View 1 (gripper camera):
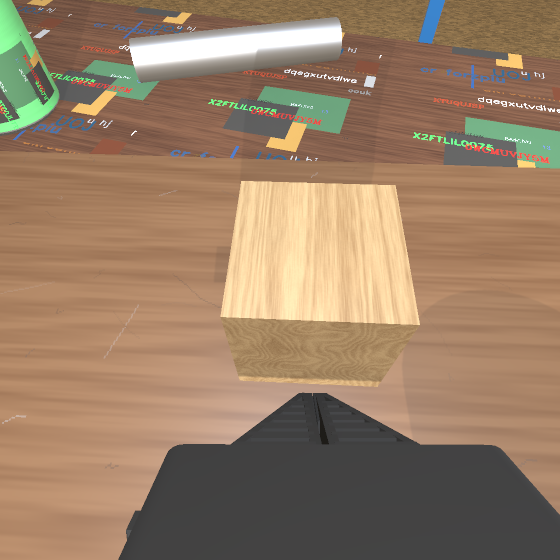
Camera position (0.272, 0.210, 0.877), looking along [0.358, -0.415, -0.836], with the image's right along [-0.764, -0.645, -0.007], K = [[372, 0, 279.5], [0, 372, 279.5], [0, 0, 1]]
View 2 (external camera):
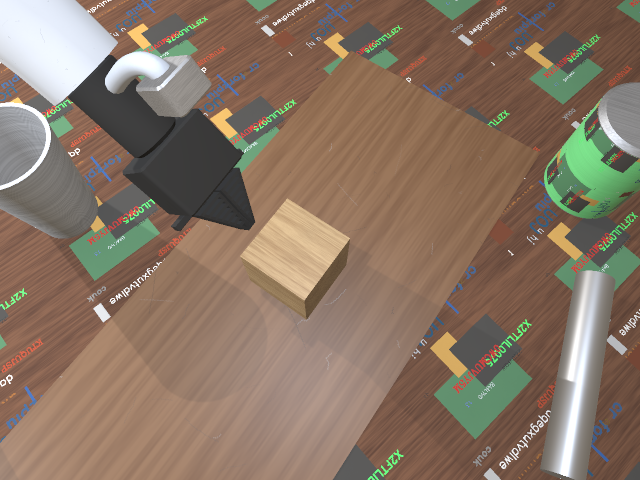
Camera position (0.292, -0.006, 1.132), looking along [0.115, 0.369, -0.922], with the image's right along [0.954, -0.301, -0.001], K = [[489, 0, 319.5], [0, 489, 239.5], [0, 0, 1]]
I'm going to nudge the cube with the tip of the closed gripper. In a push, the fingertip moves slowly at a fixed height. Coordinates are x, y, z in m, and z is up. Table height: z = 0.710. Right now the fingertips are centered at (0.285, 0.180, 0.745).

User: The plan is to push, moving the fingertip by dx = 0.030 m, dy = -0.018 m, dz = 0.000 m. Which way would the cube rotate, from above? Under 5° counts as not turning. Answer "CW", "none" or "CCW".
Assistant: CW

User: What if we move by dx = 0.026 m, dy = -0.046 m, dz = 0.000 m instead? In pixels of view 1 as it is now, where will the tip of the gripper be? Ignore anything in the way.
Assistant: (328, 287)

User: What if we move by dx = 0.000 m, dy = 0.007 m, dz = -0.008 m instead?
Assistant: (298, 437)

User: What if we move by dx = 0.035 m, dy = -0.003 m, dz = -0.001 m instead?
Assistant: (243, 347)
